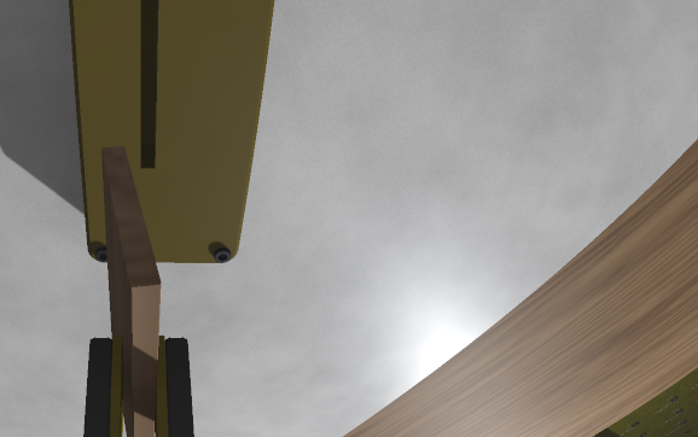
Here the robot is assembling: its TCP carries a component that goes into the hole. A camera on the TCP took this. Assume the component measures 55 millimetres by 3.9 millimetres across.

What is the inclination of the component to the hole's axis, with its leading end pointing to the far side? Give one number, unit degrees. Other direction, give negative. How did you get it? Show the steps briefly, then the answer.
If it were straight, the component would be seen about 43° from end-on
It's seen about 42° from end-on
Its back end leans 43 - 42 = 1° to the near side, so its leading end points to the far side
So: 1
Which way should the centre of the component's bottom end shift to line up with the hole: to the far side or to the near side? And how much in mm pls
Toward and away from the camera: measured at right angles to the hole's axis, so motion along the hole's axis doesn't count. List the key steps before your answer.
Leading end at (116, 263), hole at (148, 82)
Gap along the axis ≈ 54.3 mm
Pushed straight in, it lands at (122, 133)
Its miss has a component of 51.5 px to the far side
Scale that way ≈ 3.2 px/mm
Offset = 51.5 / 3.2 = 16.1 mm
So: Near side, 16.1 mm
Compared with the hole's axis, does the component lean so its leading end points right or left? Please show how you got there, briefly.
Leading end at (116, 263)
30 mm back along its center line: (139, 381)
If it were straight, that would be at (112, 383)
The difference has a component of 27.2 px right
At about 5.91 px/mm, that's 27.2 / 5.91 = 4.6 mm
Its back end leans asin(4.6 / 30) = 9° that way, so its leading end points left
So: Left
